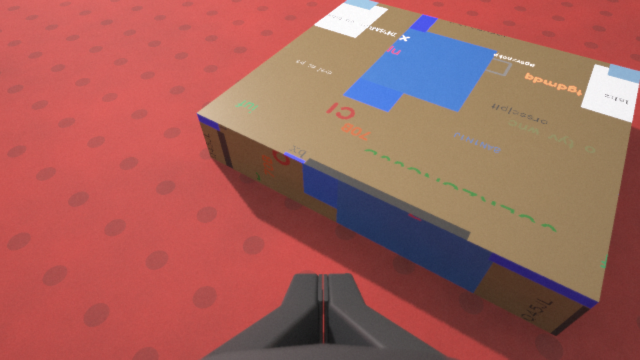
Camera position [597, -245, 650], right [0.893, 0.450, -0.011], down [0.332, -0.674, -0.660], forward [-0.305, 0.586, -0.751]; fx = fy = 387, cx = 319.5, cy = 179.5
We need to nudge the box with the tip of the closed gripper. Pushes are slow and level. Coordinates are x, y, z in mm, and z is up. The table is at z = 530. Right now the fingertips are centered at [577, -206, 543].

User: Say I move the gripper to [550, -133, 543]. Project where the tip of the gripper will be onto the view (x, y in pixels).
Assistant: [342, 128]

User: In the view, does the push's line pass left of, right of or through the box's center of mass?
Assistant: Left of it

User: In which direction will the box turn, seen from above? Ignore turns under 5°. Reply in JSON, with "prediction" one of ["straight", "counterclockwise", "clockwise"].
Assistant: {"prediction": "clockwise"}

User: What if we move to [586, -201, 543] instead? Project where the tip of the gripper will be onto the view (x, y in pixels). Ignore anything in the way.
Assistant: [358, 309]

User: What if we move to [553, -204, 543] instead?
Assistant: [254, 270]

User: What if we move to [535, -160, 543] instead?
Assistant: [278, 160]

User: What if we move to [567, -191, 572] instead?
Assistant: [312, 196]
